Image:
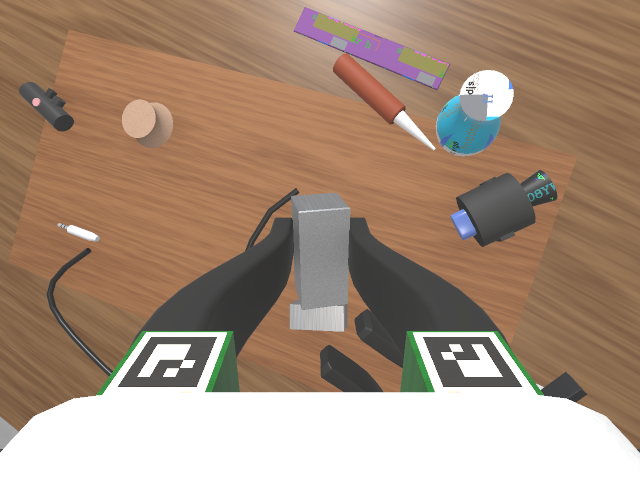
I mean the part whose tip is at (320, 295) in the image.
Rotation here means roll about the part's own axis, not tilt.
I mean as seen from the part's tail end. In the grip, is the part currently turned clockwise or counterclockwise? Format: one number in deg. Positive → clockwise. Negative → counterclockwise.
-12
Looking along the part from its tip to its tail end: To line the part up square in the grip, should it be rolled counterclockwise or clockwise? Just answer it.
counterclockwise
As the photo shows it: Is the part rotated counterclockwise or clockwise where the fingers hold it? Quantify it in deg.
counterclockwise, 12°
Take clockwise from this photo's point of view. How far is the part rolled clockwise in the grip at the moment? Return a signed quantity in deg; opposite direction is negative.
-12
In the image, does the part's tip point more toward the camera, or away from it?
away
